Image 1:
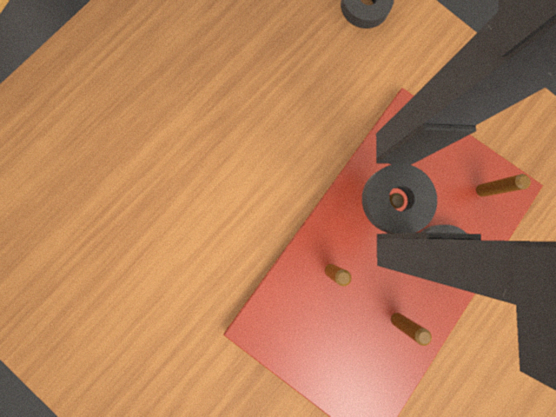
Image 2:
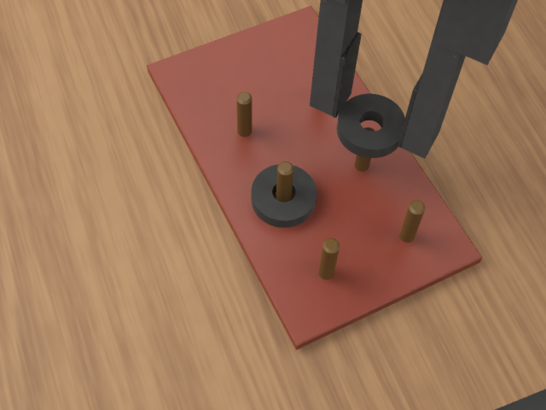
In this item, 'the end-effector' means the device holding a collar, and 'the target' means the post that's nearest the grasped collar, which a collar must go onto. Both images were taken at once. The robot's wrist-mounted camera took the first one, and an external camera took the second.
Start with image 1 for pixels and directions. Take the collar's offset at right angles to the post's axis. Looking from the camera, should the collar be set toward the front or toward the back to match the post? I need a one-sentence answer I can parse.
It should be set toward the back.
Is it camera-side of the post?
Yes.
